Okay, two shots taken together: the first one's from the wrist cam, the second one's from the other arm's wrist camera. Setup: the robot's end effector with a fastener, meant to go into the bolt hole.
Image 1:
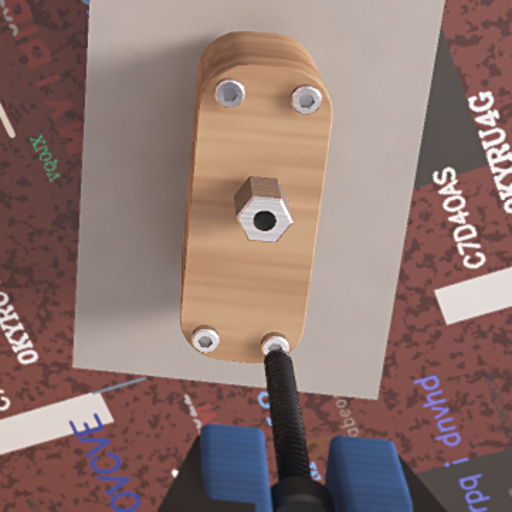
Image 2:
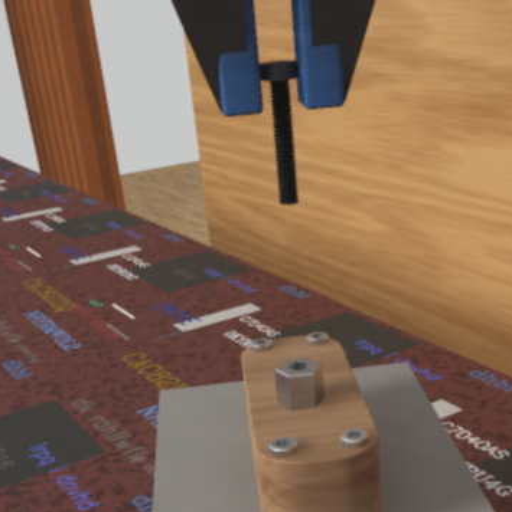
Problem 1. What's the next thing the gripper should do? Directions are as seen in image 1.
Move the fastener 1.3 mm right and 1.6 mm to the near side. Then slide it straight in.
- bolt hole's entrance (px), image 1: x=264, y=220
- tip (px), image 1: x=277, y=360
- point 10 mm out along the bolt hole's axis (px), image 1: x=269, y=251
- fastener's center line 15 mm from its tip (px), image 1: x=290, y=447
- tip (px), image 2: x=289, y=202
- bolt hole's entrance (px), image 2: x=298, y=366
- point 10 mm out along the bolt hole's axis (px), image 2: x=294, y=322
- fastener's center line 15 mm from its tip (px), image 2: x=282, y=122
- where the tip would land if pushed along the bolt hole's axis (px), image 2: x=301, y=362
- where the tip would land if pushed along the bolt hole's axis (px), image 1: x=258, y=229
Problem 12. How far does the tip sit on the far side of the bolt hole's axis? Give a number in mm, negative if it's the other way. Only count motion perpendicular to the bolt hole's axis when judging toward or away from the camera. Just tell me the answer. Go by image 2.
1.9
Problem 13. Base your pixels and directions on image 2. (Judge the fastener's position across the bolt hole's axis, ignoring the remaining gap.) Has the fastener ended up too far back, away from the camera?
Yes
